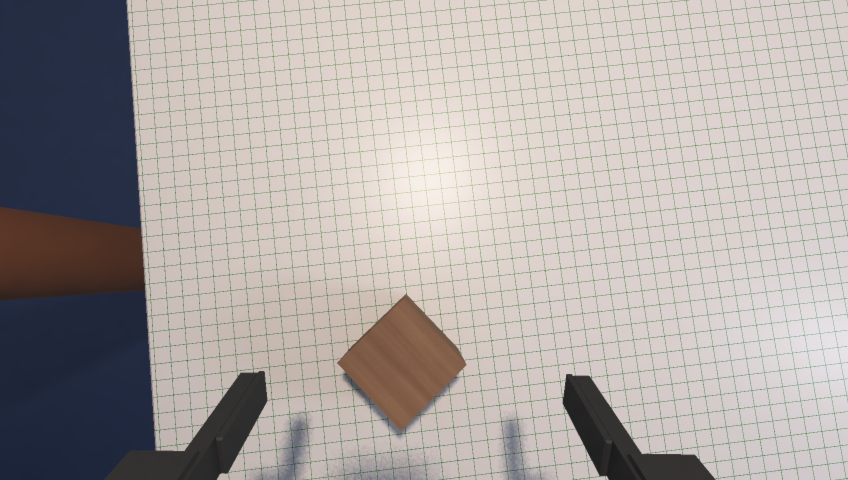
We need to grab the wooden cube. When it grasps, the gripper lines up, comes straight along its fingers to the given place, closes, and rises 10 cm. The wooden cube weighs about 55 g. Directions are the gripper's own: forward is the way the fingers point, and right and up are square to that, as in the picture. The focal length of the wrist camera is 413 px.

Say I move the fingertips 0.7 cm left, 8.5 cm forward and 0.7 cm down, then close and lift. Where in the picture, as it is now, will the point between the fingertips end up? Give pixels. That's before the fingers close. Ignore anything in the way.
[402, 297]

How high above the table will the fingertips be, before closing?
3.8 cm

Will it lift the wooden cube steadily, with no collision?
No.

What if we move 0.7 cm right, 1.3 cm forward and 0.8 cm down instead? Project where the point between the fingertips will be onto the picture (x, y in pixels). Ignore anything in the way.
[436, 383]

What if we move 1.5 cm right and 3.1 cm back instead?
[475, 467]

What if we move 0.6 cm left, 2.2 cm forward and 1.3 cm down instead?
[400, 381]

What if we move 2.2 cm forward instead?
[416, 349]

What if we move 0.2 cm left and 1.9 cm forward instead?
[410, 354]

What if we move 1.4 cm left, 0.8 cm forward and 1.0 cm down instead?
[375, 397]

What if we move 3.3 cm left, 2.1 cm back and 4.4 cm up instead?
[277, 279]
